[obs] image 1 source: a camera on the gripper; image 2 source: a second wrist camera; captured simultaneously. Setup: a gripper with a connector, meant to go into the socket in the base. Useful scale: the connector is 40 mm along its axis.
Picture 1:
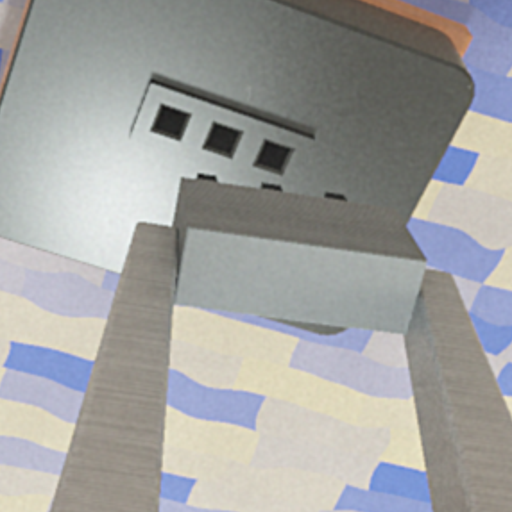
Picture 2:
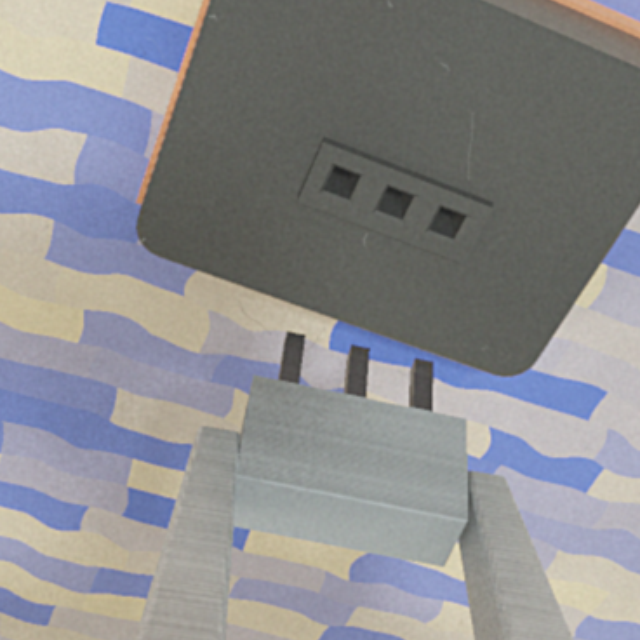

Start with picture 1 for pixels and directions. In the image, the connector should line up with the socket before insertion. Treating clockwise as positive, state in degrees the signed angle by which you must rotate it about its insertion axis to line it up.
+10°
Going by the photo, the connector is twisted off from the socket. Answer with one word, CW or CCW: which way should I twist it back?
CW
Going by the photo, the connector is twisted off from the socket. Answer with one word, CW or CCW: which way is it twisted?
CCW
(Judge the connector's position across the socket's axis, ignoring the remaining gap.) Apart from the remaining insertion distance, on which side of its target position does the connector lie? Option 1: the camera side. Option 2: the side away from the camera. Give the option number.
1
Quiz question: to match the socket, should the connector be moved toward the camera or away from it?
Away from it
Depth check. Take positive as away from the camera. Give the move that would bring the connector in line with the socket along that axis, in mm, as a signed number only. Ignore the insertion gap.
+8.2
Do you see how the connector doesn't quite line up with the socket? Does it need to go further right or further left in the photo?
It needs to go further left.
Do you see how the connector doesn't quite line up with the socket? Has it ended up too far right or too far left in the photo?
It's ended up too far right.
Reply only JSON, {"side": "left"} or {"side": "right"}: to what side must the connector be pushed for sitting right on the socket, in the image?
{"side": "left"}
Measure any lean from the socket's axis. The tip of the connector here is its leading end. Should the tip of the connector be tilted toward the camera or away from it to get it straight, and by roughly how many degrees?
Toward the camera, 8°
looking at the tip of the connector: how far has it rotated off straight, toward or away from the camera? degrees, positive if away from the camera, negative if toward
+8°
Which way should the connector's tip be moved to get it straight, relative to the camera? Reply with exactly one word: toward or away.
toward
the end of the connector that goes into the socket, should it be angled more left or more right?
right
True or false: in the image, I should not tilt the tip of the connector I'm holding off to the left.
True
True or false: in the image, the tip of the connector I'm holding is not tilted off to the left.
False
